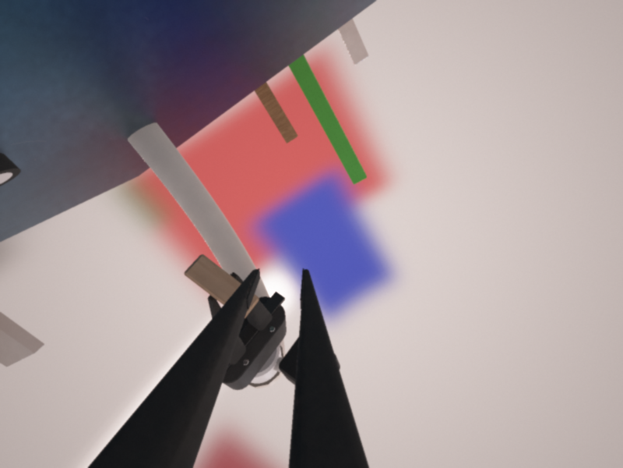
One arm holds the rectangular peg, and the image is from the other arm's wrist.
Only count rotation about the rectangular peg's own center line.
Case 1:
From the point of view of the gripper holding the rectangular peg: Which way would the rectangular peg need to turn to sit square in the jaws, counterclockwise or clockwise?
counterclockwise
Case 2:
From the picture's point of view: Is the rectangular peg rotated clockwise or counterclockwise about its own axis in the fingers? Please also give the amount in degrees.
4° counterclockwise
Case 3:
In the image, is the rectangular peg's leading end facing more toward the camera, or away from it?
toward
